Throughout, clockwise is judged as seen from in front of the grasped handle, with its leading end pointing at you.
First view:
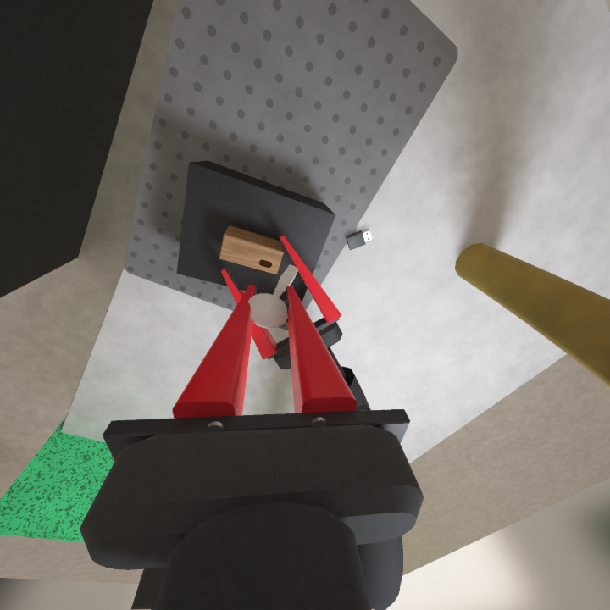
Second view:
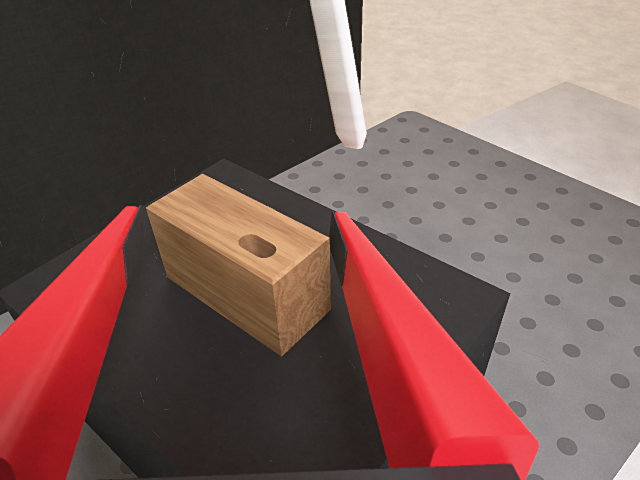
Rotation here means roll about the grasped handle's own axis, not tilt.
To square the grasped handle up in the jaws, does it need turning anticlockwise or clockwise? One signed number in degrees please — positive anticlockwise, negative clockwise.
-22.1
